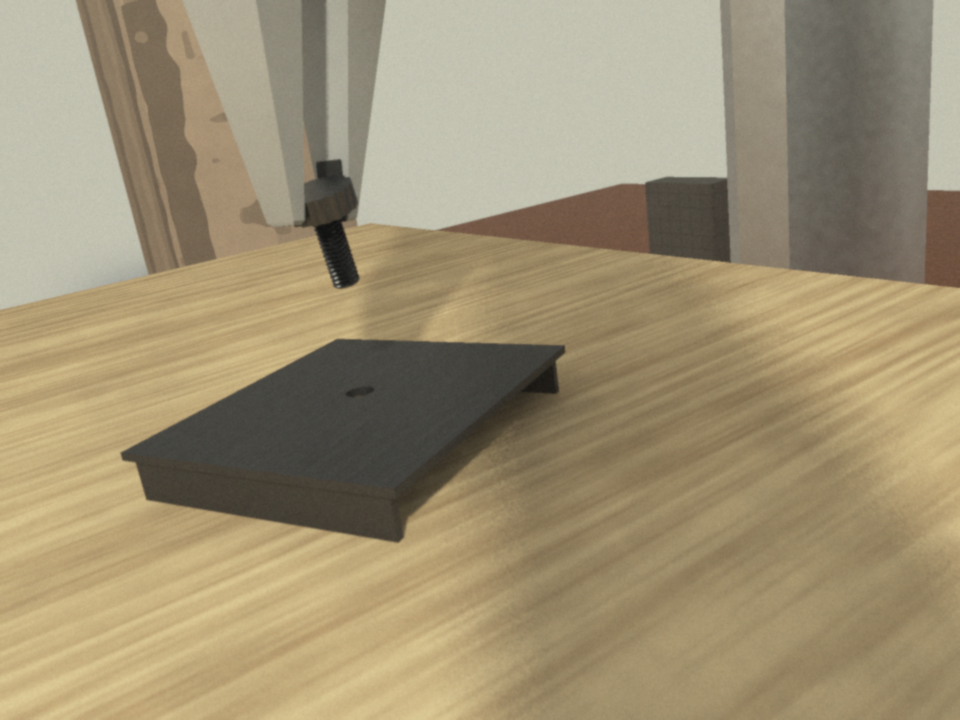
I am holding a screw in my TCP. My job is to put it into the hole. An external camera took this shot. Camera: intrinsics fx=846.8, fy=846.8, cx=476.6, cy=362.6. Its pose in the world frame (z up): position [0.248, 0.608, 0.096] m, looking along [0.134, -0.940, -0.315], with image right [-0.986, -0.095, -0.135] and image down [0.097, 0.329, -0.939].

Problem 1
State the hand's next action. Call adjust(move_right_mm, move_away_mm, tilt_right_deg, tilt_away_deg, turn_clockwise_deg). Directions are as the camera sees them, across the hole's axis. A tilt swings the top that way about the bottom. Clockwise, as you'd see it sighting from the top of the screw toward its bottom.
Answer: adjust(-2.7, 0.6, 7, 11, 0)

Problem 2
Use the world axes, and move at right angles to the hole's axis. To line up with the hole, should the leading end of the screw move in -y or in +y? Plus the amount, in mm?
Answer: +y, 0.2 mm

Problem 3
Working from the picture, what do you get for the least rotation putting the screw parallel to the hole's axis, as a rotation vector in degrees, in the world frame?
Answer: [13, -4, 0]
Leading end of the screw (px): [346, 282]
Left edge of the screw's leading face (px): [333, 286]
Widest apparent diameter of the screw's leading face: 28 px
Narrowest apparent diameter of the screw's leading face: 11 px
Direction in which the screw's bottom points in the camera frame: [0.21, 0.84, 0.51]
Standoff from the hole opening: 40.6 mm
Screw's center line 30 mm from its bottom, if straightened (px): [330, 196]
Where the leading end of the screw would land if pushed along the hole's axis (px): [367, 390]
